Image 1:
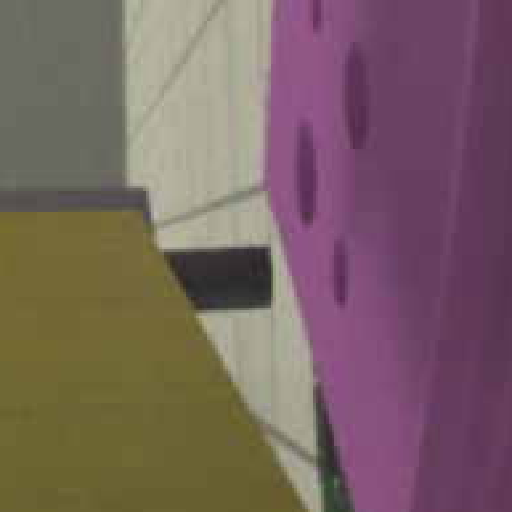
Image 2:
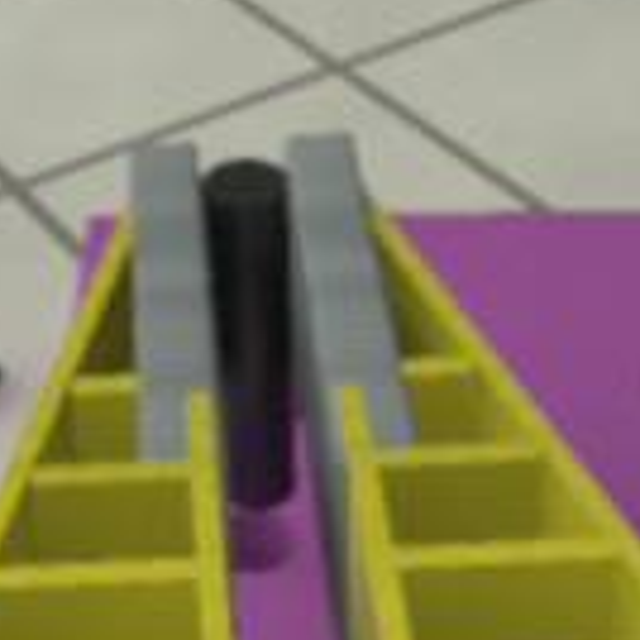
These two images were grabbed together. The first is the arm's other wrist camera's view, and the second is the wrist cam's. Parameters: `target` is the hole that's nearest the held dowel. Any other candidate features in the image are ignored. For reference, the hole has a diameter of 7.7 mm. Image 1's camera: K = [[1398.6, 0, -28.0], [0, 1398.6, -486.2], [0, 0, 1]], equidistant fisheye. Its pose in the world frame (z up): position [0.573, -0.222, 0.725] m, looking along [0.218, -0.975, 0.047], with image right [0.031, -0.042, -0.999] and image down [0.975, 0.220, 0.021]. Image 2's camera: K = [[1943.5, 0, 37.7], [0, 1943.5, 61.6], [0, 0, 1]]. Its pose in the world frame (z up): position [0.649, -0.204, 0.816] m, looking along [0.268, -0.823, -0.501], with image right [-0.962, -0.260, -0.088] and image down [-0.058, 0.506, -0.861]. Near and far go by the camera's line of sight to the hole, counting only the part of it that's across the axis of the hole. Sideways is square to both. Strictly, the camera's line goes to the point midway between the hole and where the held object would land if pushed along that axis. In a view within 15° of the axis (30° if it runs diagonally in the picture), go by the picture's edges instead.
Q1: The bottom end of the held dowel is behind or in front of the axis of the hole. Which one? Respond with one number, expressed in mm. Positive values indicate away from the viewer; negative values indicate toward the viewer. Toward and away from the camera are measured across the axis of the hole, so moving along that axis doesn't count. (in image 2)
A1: -0.9

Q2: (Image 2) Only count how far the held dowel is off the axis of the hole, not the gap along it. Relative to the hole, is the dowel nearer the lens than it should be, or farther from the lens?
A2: Nearer

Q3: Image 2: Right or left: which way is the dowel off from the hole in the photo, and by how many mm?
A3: Right, 0.6 mm

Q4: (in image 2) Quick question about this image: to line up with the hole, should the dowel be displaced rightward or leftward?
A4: It should be displaced leftward.

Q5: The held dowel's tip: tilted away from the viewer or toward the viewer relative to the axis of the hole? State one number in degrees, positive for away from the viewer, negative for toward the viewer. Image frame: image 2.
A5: 0

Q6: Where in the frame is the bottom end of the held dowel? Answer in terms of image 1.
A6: [268, 276]

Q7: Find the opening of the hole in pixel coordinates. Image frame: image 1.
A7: [339, 271]

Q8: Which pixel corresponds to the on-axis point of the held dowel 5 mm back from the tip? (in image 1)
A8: [218, 279]

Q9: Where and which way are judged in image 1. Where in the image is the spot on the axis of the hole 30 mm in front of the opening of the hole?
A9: [39, 285]

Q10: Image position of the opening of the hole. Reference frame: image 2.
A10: [252, 541]

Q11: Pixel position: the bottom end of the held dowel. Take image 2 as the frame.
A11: [257, 483]

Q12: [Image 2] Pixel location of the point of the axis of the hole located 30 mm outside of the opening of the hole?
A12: [239, 257]

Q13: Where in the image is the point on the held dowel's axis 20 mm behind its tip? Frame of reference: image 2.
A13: [249, 290]

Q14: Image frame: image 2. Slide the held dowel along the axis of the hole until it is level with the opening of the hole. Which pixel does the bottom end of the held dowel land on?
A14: [260, 548]

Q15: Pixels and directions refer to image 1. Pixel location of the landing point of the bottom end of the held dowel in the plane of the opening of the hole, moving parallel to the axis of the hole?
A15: [342, 271]

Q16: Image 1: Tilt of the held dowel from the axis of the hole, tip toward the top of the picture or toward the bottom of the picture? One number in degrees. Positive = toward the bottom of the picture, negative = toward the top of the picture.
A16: 0

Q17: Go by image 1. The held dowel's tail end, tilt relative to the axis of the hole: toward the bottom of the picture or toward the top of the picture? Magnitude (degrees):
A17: 0°
